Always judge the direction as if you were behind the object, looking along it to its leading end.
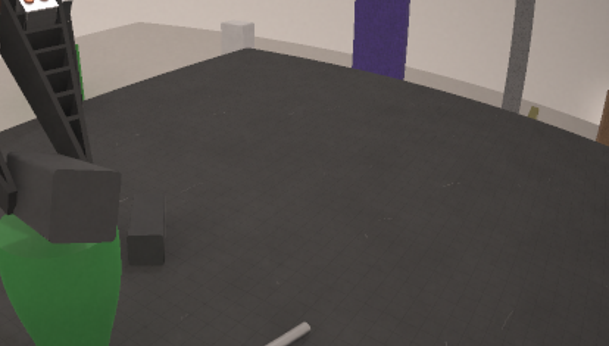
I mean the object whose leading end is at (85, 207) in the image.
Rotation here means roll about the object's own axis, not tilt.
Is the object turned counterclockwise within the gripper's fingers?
yes
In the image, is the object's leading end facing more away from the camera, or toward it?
toward
